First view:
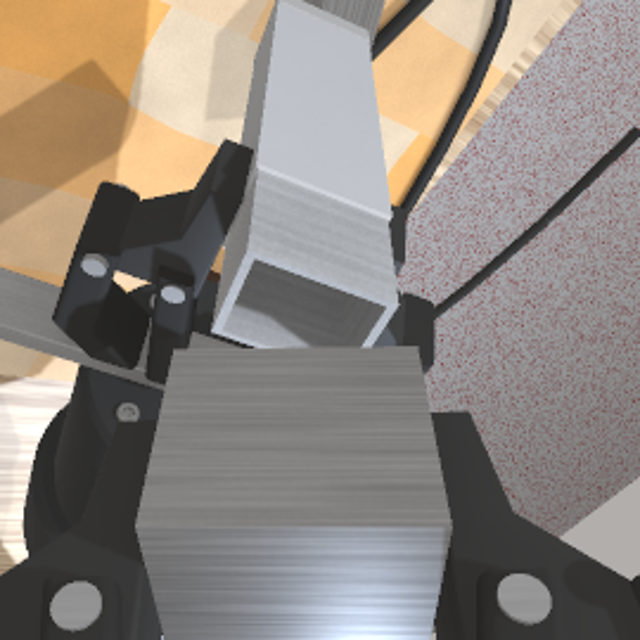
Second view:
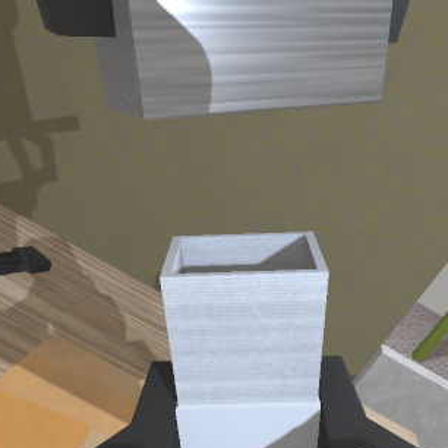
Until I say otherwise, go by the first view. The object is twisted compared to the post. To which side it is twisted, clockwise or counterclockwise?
Counterclockwise
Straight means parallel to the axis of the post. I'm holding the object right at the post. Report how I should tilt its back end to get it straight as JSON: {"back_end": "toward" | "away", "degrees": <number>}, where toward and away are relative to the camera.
{"back_end": "away", "degrees": 2.8}
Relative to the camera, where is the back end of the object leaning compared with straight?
Toward the camera
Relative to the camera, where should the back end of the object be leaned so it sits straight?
Away from the camera
